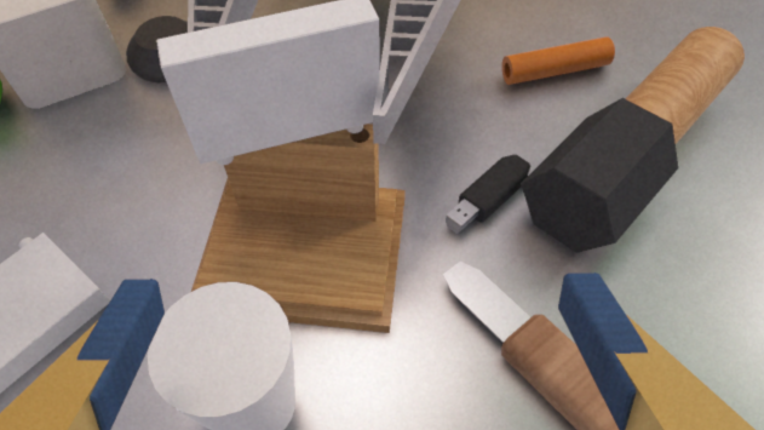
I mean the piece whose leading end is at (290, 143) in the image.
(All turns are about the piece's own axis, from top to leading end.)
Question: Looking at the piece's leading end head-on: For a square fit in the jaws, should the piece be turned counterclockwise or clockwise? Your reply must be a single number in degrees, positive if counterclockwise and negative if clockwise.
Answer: +24
